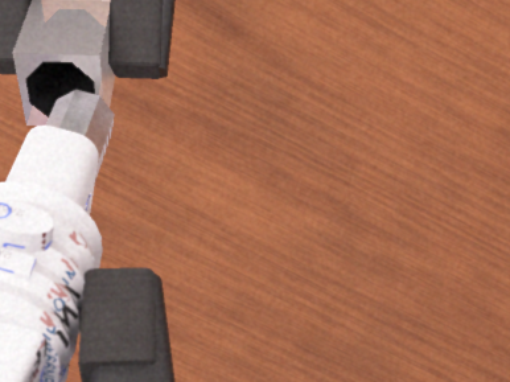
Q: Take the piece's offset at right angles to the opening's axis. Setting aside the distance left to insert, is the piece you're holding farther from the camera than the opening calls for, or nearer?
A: Farther
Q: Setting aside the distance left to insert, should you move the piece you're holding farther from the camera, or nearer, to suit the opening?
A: Nearer
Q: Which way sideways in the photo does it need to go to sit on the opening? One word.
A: left
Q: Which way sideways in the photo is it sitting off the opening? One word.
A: right
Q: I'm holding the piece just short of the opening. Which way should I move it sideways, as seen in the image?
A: Left.
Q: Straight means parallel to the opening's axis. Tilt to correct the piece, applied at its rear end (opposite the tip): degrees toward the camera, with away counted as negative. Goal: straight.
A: 3°
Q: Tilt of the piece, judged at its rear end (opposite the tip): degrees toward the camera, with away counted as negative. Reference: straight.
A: -3°
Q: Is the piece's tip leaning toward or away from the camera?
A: It's leaning toward the camera.
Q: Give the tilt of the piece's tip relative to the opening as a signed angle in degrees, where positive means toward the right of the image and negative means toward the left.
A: +6°
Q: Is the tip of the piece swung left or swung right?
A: It's swung right.
